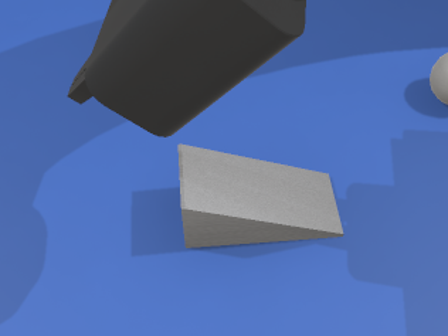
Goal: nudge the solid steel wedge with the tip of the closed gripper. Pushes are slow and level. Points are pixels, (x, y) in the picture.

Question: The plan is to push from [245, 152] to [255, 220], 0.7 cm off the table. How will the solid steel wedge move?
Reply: It slides, and turns clockwise by about 50° (seen from above).
